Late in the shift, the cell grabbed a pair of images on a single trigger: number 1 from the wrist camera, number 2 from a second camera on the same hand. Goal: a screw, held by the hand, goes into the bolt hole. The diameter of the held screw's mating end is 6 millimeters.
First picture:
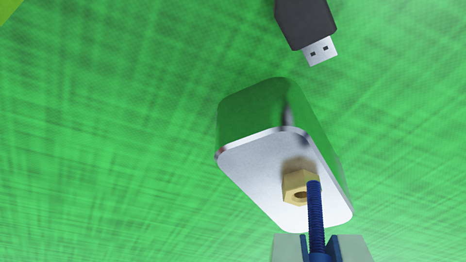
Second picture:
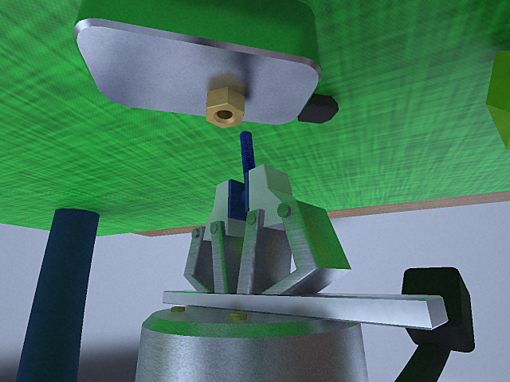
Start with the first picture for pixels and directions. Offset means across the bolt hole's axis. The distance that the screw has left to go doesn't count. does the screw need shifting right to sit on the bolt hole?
no
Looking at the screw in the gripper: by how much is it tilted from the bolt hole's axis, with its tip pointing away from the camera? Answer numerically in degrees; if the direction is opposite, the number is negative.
3
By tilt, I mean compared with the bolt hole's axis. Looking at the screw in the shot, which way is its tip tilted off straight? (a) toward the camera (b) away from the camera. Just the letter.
b
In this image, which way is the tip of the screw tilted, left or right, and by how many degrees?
Right, 6 degrees
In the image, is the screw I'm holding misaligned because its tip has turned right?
Yes
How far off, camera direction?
13.3 mm too close to the camera.
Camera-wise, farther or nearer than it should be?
Nearer
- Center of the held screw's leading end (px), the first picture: [313, 183]
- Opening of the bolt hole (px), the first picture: [302, 197]
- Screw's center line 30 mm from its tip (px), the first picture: [317, 254]
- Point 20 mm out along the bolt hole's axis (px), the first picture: [308, 239]
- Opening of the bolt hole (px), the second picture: [224, 117]
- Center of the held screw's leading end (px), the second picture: [245, 134]
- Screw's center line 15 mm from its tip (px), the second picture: [248, 160]
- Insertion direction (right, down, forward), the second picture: [-0.01, -0.94, 0.34]
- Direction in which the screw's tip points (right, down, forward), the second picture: [-0.10, -0.91, 0.40]
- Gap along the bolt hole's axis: 2.0 mm
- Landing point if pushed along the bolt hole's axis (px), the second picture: [245, 130]
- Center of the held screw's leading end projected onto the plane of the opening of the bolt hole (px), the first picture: [312, 179]
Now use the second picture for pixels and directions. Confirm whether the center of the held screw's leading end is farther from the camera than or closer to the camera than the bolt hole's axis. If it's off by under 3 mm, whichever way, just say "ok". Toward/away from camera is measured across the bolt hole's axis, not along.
Farther
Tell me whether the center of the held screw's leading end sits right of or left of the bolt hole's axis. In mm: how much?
Right, 9.9 mm
